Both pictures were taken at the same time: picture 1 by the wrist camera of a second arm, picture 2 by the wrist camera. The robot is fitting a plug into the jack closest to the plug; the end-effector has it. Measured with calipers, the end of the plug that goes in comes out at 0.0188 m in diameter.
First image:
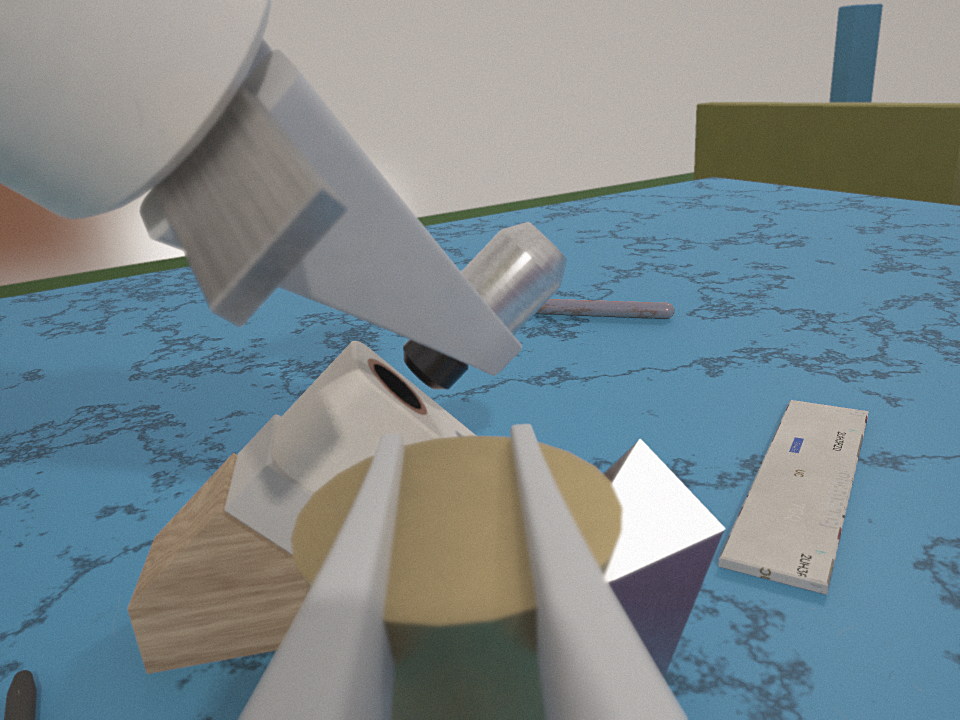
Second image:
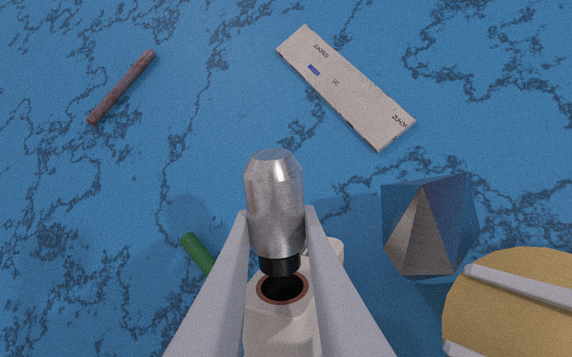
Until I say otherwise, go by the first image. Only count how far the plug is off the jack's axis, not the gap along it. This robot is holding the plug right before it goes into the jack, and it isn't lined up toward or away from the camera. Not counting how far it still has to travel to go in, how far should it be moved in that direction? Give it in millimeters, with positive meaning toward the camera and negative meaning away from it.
+2.6 mm

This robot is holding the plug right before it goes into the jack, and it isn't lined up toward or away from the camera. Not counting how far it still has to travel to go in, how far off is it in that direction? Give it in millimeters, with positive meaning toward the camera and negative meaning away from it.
-2.6 mm

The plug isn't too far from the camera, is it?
Yes, it is.

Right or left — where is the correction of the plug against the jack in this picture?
Left
